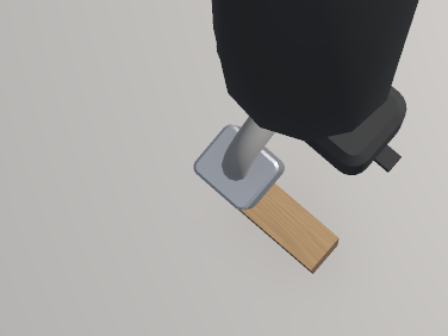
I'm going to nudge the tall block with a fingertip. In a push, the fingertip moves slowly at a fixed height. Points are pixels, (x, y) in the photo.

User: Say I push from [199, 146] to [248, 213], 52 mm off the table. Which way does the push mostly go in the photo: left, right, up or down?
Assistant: down

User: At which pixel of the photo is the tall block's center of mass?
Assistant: [282, 220]

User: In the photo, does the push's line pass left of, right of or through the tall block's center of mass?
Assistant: Left of it

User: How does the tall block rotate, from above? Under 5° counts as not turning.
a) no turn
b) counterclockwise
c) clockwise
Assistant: b
